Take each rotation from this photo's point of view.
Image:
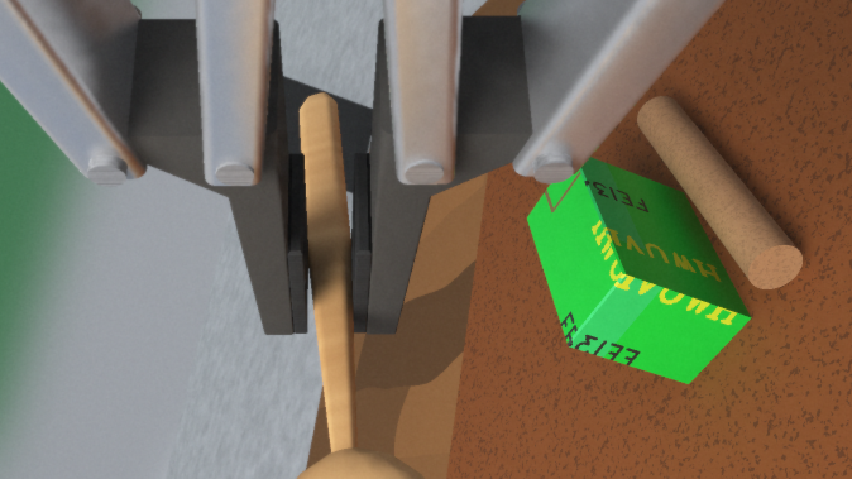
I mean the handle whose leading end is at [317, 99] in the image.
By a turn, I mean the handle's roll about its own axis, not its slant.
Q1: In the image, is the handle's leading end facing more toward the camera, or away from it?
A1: away
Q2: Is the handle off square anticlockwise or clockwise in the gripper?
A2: anticlockwise
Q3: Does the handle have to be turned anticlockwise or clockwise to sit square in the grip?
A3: clockwise
